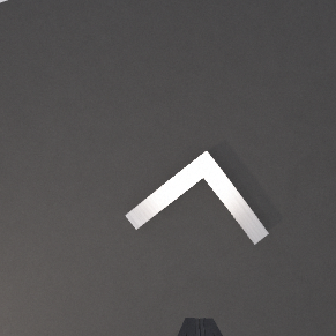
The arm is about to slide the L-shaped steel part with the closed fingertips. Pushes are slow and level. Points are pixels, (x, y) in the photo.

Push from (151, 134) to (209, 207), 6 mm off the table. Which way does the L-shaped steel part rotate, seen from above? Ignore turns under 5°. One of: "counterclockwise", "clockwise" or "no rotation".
no rotation
